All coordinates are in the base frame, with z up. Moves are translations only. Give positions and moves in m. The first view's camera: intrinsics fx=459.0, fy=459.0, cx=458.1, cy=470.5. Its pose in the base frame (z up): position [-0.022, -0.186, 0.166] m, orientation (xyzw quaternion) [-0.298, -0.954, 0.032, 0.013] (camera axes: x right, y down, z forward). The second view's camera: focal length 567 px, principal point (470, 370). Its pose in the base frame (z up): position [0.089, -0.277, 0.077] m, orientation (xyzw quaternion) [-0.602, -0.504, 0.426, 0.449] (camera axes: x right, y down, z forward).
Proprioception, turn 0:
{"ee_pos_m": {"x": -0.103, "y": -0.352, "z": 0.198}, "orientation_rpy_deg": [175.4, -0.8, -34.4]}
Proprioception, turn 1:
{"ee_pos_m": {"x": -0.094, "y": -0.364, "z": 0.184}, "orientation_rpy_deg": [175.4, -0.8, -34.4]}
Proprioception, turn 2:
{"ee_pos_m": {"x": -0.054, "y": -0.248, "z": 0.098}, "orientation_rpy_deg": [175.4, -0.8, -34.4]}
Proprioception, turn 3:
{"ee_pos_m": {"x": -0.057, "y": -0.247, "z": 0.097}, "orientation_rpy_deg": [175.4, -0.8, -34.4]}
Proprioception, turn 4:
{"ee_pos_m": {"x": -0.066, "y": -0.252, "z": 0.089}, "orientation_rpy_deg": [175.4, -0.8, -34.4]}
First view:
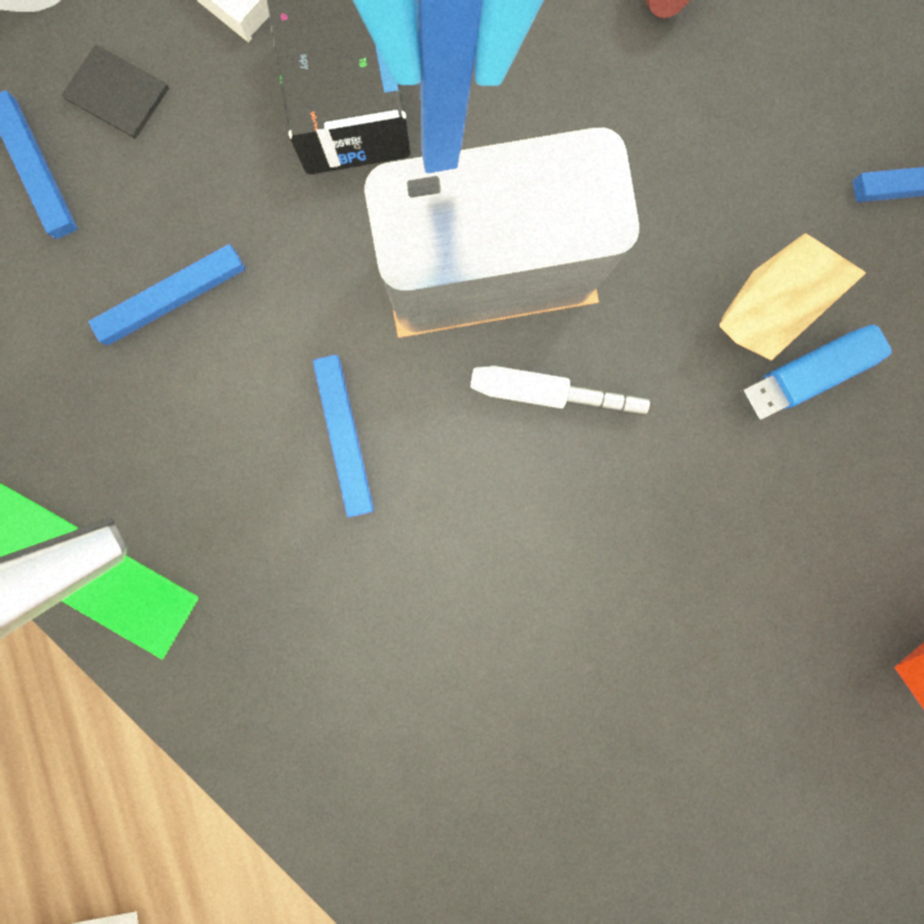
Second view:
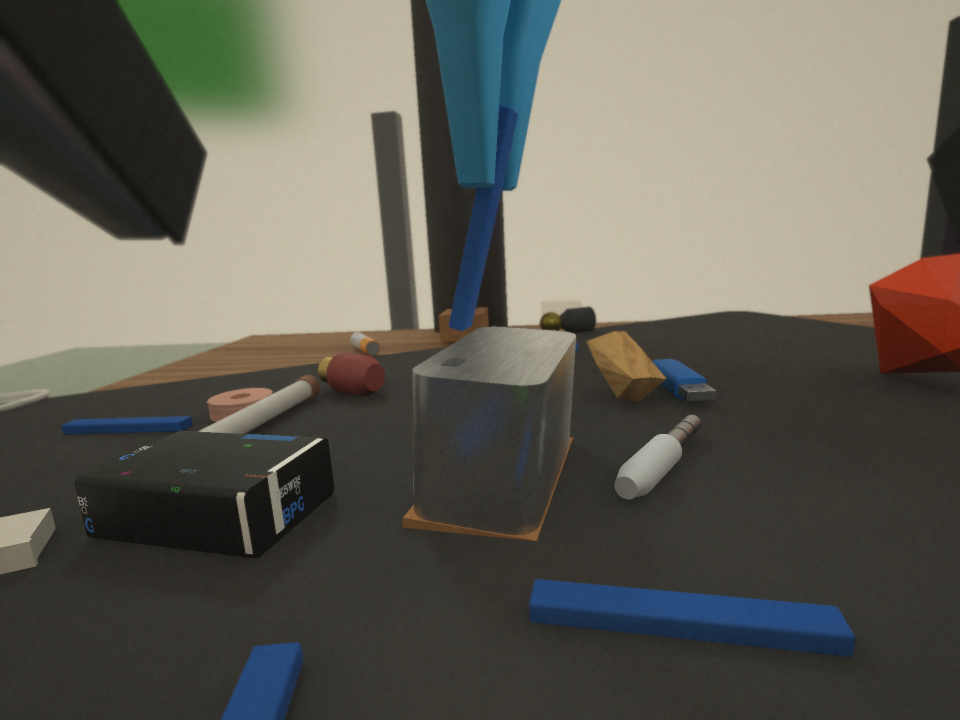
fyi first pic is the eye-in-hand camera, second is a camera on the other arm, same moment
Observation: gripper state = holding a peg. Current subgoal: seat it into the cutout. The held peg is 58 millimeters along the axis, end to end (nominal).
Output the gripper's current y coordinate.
-0.252 m
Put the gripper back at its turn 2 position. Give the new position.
{"x": -0.054, "y": -0.248, "z": 0.098}
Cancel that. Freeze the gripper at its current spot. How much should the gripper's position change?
{"x": 0.000, "y": 0.000, "z": 0.000}
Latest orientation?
[175.4, -0.8, -34.4]
